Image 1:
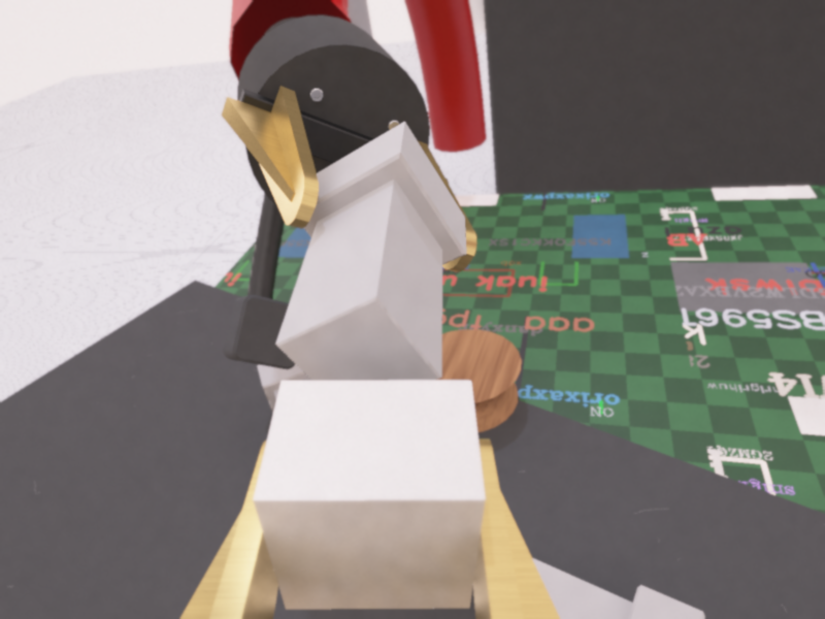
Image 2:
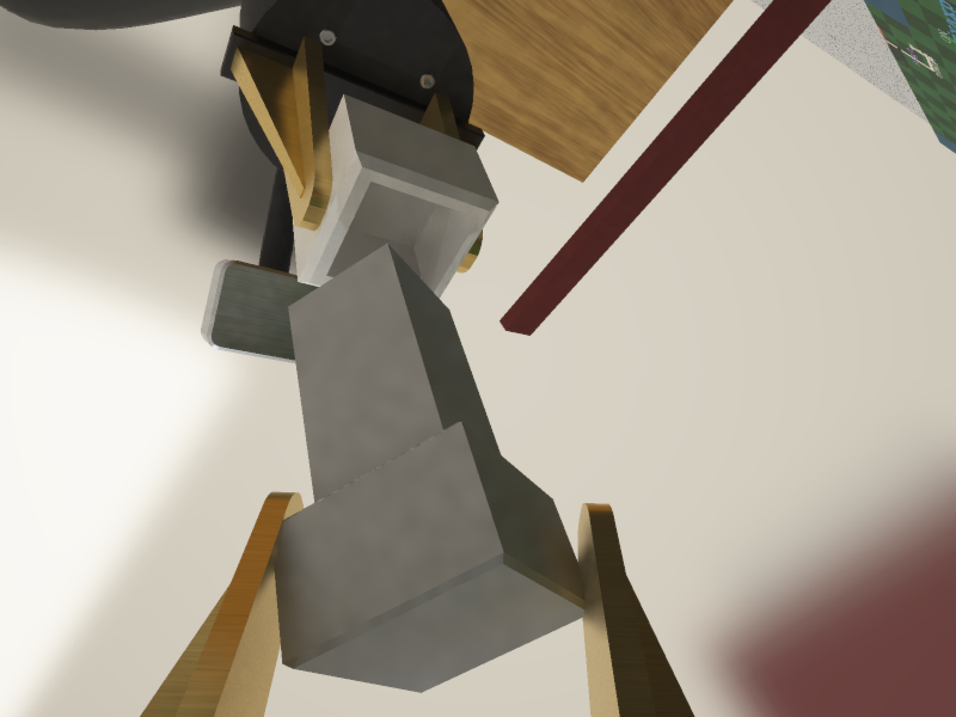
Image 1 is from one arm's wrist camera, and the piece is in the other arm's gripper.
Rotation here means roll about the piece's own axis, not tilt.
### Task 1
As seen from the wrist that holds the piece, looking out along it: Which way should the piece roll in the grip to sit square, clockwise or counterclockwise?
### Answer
Clockwise
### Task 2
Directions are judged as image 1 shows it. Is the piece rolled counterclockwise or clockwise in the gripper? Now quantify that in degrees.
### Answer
Clockwise, 30 degrees
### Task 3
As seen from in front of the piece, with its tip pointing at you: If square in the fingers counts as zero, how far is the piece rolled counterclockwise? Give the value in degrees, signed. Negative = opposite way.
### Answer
-30
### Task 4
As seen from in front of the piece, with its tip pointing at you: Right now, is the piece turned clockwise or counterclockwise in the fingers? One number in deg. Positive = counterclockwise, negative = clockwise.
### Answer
-30
